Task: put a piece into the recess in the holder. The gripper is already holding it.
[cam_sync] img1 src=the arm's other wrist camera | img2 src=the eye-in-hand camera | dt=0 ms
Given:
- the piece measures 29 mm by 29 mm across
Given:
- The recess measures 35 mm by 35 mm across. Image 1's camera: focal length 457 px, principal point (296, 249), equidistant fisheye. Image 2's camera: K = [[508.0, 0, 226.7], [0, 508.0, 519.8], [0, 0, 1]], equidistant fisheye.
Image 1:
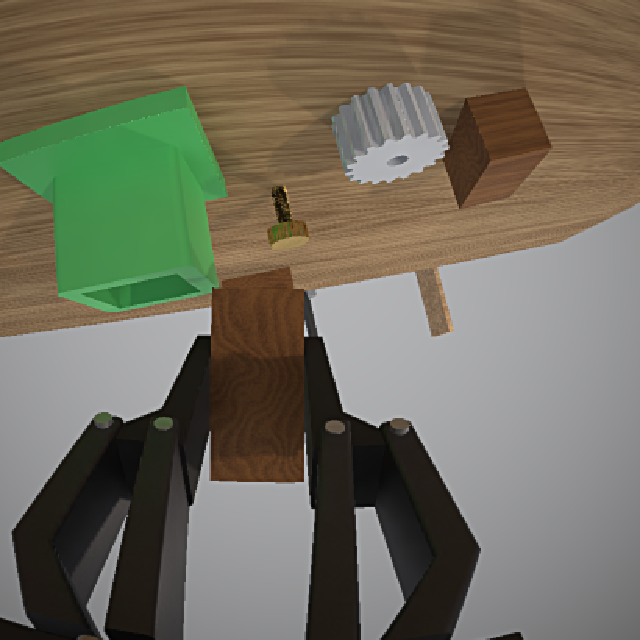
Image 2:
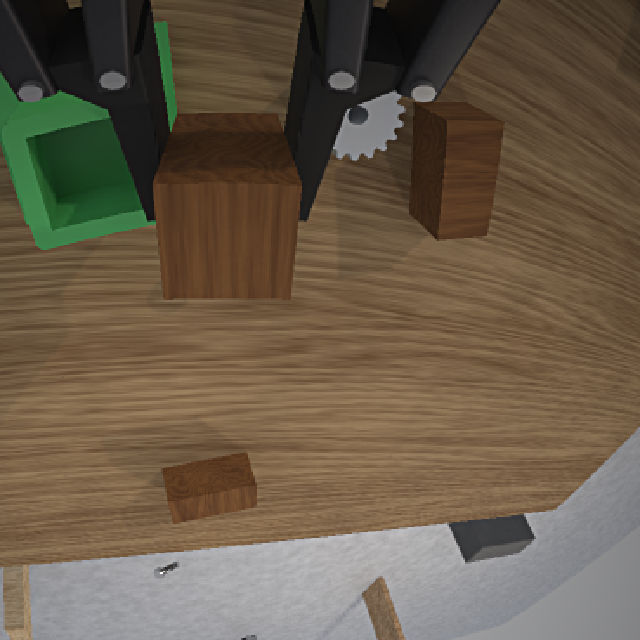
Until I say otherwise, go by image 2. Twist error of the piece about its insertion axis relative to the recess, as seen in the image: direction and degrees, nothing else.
clockwise 3.2°
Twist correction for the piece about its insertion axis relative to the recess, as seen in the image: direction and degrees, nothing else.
counterclockwise 3.2°
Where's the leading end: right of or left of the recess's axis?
Right
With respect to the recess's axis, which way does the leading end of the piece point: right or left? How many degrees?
11.8° right
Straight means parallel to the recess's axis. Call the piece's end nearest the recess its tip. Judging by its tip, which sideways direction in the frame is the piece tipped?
Right
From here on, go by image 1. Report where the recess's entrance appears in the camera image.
(144, 293)
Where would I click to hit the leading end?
(260, 295)
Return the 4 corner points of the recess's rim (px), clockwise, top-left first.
(80, 294), (176, 273), (201, 291), (120, 308)
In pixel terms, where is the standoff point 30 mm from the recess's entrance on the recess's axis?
(157, 375)
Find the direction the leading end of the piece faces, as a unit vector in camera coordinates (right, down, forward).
[0.00, -0.97, 0.26]
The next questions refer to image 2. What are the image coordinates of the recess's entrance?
(92, 172)
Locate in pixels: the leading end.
(227, 155)
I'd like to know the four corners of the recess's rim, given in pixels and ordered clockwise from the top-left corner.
(25, 138), (139, 112), (154, 207), (52, 230)
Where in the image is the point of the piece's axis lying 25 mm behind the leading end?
(227, 183)
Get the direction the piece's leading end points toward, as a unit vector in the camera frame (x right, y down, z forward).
[0.00, -0.86, 0.50]
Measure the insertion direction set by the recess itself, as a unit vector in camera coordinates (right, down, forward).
[-0.21, -0.84, 0.50]
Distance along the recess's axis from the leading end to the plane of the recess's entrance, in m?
0.009 m
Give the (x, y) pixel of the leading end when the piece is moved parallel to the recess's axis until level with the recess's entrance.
(221, 147)
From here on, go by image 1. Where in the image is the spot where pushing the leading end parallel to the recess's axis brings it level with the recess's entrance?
(255, 269)
